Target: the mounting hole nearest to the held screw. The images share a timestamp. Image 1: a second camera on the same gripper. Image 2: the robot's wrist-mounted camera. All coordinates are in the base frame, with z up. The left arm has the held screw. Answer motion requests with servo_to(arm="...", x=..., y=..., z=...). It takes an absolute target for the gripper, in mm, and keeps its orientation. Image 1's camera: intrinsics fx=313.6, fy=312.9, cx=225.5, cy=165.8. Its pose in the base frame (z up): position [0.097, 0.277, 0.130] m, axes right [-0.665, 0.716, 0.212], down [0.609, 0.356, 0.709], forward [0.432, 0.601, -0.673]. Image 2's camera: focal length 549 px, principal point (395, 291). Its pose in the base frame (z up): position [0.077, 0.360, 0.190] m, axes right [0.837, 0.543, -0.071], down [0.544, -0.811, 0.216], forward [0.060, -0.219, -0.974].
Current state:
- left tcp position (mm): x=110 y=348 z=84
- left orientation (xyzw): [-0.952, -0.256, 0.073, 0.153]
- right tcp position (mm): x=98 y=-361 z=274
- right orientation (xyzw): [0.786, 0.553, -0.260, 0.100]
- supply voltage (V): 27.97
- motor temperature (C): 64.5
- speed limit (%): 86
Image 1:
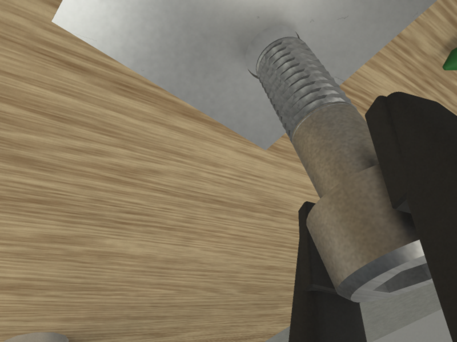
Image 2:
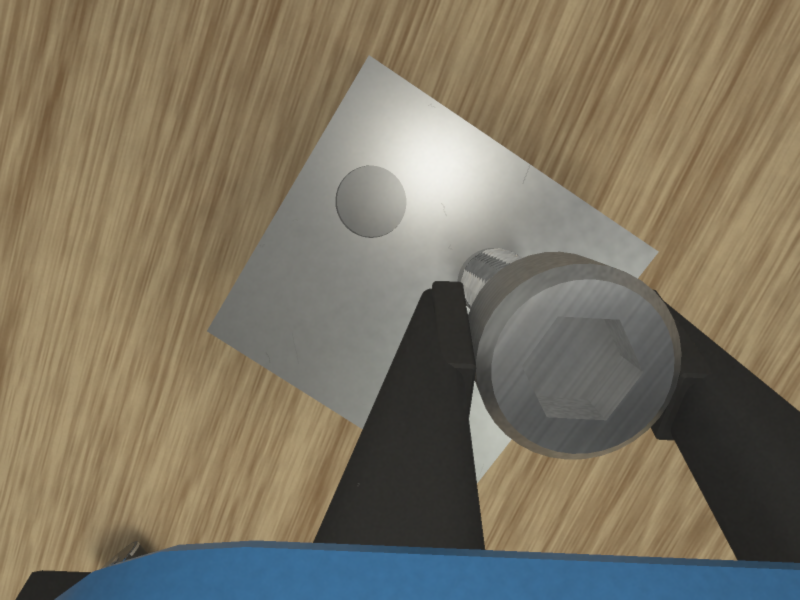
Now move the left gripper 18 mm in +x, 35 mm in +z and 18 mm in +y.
servo_to(arm="left", x=128, y=366, z=119)
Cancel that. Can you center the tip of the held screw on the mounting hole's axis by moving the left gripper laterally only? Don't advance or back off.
servo_to(arm="left", x=111, y=347, z=84)
